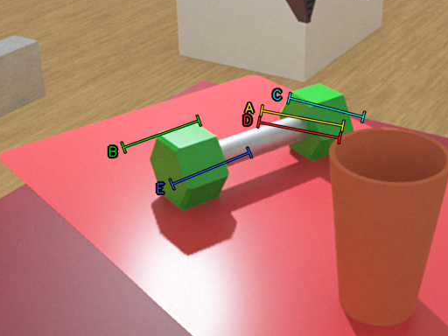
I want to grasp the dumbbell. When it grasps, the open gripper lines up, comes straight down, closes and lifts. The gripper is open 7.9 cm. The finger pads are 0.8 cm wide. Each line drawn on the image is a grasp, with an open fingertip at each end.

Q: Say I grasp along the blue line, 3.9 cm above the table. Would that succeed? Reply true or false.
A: false
